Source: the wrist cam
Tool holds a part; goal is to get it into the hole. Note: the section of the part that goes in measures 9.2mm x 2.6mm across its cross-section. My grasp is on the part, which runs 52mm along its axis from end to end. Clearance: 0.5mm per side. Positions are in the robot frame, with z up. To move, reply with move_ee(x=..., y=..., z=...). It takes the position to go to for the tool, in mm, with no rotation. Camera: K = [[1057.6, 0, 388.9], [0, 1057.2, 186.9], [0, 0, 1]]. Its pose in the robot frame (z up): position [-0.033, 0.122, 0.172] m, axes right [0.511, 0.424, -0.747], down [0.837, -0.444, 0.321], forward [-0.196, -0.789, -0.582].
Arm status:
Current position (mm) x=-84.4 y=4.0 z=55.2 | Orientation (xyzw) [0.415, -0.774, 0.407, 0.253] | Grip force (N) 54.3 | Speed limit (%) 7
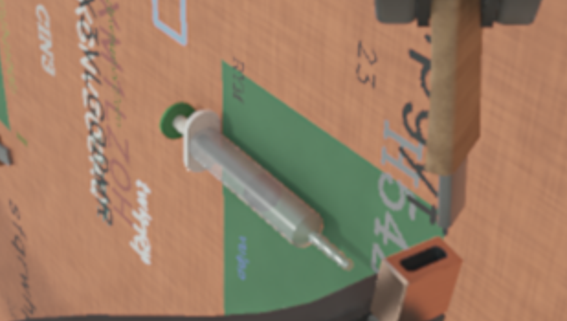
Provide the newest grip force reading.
54.3 N

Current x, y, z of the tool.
x=-84.4 y=4.0 z=55.2

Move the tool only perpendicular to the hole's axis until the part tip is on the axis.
move_ee(x=-87.7, y=2.5, z=55.0)
